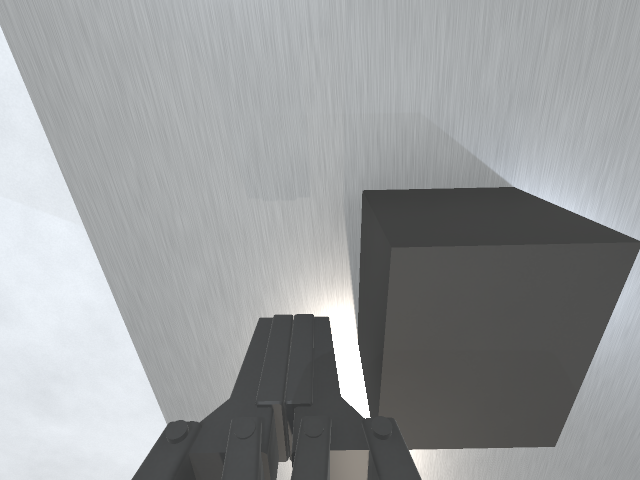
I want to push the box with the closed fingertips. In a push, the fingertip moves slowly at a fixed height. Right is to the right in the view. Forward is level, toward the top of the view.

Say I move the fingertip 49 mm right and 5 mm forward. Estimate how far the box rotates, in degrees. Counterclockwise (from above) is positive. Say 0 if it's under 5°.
0
